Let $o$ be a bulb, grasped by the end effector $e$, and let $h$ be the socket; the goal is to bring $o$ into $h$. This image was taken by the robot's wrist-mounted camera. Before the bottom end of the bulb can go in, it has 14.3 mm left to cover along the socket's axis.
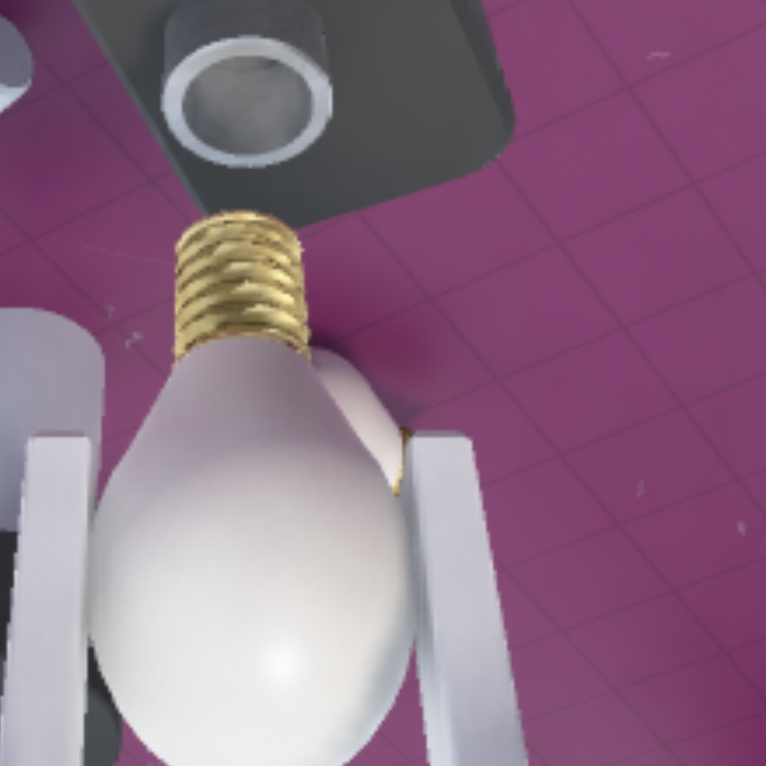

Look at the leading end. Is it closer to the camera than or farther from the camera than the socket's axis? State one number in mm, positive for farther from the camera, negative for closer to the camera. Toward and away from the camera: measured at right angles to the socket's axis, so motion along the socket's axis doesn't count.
+3.0
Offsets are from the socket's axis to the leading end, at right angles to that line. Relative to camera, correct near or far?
Near
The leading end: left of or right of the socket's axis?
Left
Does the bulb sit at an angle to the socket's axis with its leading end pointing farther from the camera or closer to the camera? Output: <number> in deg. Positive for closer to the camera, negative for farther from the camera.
+8
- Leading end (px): [238, 246]
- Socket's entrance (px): [247, 106]
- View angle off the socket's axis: 44°
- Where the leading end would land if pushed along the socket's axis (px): [233, 129]
